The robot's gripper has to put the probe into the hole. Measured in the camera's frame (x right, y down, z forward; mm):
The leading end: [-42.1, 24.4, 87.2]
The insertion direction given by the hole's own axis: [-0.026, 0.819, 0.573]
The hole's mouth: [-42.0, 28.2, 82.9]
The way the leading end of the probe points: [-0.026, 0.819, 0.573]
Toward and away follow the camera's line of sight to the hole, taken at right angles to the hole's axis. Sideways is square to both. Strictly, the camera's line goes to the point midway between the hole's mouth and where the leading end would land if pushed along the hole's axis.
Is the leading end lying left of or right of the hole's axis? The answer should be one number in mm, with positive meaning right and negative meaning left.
+3
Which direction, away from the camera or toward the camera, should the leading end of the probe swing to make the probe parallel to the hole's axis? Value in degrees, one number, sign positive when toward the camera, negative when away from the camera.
0
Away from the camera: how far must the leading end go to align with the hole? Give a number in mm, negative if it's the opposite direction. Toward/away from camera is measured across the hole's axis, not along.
-5
